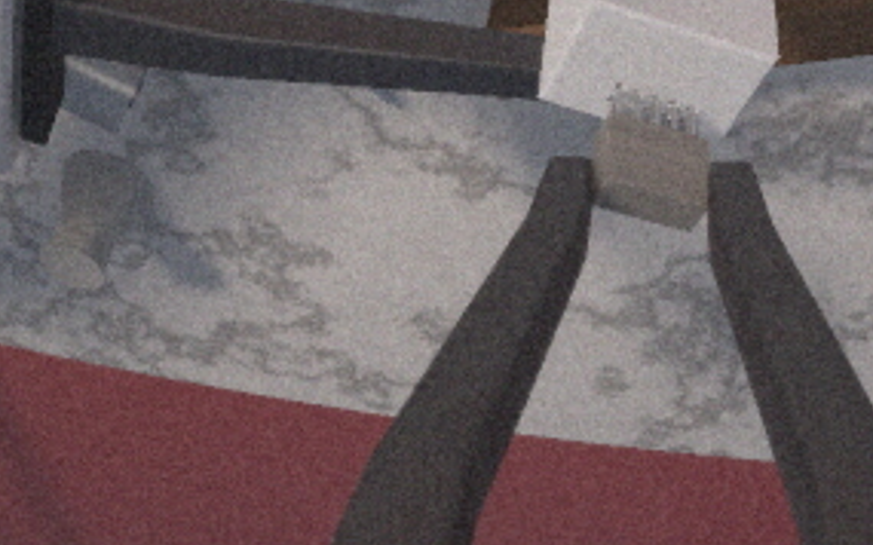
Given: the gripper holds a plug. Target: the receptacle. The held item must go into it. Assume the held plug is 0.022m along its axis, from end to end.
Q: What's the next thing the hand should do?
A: It's lined up and straight, so guide it straight in.
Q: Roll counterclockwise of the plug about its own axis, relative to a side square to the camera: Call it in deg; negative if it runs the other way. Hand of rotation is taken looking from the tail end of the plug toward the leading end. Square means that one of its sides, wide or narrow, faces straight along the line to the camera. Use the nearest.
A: -22
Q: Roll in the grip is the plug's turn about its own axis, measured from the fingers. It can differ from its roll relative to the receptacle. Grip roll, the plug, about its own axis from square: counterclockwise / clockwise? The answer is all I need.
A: clockwise
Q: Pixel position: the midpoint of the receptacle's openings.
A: [652, 104]
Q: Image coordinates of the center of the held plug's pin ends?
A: [652, 109]
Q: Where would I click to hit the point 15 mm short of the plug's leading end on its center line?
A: [650, 173]
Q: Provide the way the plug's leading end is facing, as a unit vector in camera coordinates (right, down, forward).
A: [0.06, -0.70, 0.71]
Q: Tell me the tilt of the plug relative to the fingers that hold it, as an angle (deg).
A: 19
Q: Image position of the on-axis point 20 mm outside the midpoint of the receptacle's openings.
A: [650, 189]
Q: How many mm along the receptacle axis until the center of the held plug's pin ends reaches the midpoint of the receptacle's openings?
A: 1.2 mm
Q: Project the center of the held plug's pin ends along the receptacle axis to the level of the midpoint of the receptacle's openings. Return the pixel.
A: [652, 104]
